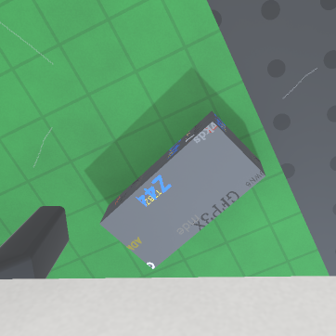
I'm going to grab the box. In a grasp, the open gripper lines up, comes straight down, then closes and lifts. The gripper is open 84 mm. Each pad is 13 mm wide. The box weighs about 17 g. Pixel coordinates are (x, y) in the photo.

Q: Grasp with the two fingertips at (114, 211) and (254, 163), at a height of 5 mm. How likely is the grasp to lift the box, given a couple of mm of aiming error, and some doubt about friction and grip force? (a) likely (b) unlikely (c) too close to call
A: b
